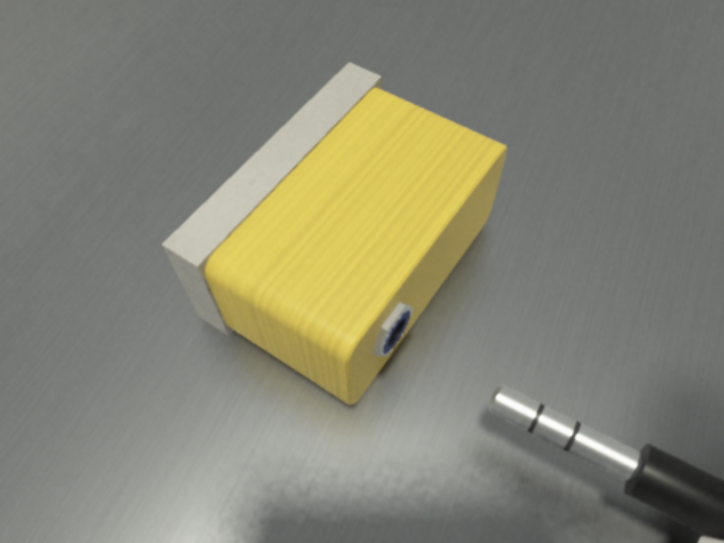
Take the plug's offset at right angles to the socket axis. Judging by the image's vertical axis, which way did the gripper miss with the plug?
Down

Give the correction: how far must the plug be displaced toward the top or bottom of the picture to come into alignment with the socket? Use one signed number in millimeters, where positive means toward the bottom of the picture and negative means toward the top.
-1 mm

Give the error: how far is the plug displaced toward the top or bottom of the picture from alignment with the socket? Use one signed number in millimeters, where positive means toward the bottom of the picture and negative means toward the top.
+1 mm

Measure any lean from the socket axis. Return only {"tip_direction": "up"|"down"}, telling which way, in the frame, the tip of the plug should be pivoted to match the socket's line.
{"tip_direction": "up"}
